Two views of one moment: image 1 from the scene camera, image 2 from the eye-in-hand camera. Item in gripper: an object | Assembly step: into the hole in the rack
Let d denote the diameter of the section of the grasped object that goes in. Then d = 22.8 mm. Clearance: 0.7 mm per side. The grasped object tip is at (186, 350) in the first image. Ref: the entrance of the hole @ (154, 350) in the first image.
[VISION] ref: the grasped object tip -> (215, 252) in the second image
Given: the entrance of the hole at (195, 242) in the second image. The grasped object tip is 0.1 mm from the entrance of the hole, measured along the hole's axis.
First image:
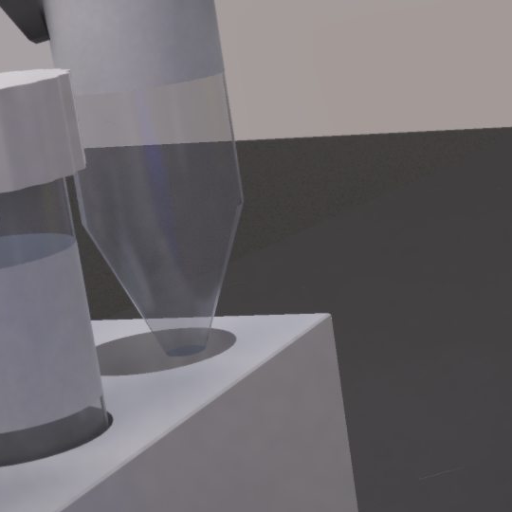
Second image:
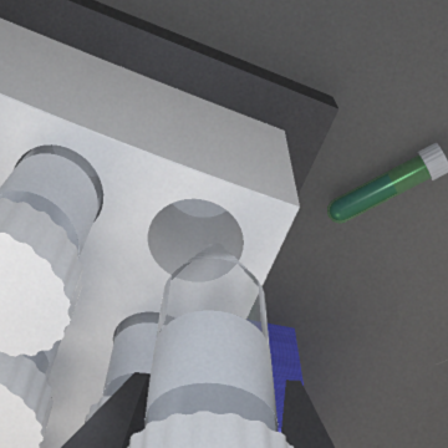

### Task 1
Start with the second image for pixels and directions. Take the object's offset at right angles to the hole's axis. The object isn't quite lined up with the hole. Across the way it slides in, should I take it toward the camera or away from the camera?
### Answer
toward
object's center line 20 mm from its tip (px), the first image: (163, 214)
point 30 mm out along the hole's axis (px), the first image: (120, 146)
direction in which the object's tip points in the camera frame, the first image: [0.12, 0.96, 0.26]
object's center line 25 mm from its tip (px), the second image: (213, 313)
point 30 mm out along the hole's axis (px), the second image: (188, 316)
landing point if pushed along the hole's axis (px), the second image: (215, 252)
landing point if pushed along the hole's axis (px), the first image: (186, 351)

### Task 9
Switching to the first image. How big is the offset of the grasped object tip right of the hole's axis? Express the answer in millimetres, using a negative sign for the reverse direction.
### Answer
+4.5

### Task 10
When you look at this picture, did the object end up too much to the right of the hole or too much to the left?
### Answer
right
